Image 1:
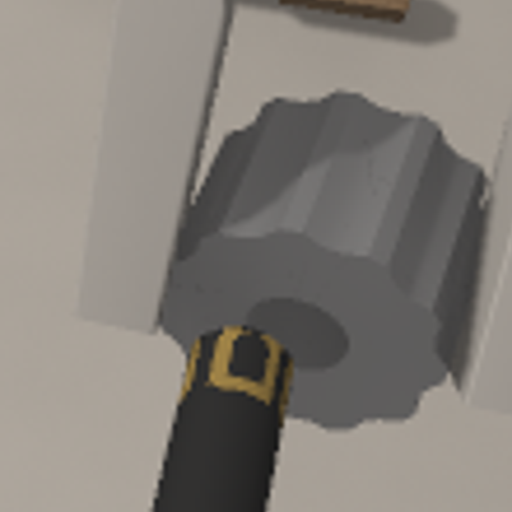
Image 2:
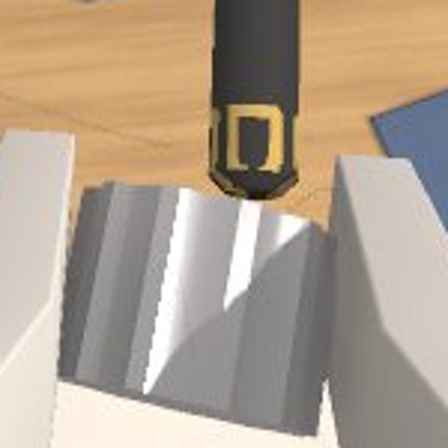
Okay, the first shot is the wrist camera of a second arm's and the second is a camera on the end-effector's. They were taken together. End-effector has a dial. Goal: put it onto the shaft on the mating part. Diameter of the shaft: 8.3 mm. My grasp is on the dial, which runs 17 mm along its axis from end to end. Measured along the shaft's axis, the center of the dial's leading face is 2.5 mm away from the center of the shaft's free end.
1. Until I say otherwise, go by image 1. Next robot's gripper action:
Swing the dial's back end 8 deg left, pivoting on its leading end. Move the dial 3.8 mm left. Then push it straight on.
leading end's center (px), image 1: [295, 334]
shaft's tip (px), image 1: [244, 347]
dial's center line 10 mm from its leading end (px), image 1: [328, 251]
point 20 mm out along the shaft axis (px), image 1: [282, 175]
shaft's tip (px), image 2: [252, 194]
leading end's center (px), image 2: [210, 217]
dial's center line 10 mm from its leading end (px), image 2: [191, 327]
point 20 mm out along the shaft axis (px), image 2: [246, 423]
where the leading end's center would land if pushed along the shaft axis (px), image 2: [211, 191]
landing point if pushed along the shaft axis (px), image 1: [291, 357]
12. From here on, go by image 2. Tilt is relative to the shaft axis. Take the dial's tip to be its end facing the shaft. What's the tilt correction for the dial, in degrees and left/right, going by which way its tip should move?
8° left
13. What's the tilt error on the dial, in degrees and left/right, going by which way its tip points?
8° right
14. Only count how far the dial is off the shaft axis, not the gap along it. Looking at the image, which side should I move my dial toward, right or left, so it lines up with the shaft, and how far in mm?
Right, 3.7 mm
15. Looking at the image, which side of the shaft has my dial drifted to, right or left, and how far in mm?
Left, 3.7 mm
